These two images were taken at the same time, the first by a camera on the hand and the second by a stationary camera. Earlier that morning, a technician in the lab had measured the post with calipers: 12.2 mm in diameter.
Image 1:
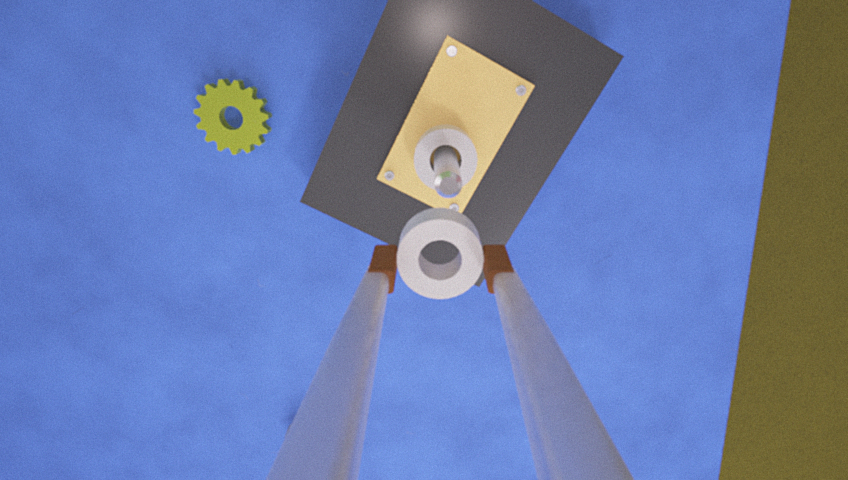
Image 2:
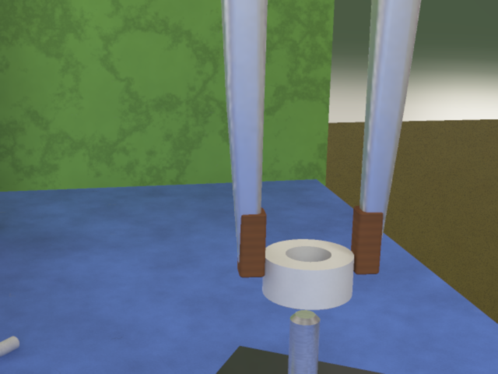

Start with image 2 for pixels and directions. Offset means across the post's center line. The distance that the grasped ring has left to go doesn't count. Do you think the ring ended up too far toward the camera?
Yes

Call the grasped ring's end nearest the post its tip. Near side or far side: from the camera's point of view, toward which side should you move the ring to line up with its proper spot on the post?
Far side
